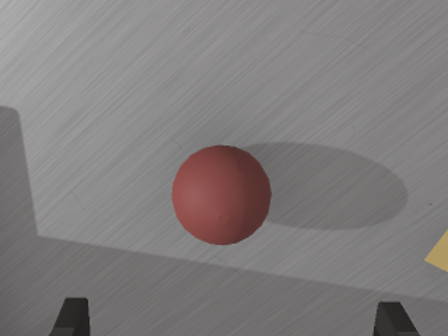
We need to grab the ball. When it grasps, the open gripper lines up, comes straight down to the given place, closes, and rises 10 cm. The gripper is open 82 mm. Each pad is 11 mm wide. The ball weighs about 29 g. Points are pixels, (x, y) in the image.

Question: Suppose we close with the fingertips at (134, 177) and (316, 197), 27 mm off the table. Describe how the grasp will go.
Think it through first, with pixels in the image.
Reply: Way in: clear.
The fingers overlap it by 18 mm from their tips.
Width at the pads: 42 mm
Once gripped, the pads press on it about 10° from head-on.
Weight: about 29 g
Center of mass: (221, 194), 6 mm horizontally from the middle of where it's gripped
The pads can hold that.
Answer: It's held firmly, and lifts cleanly.
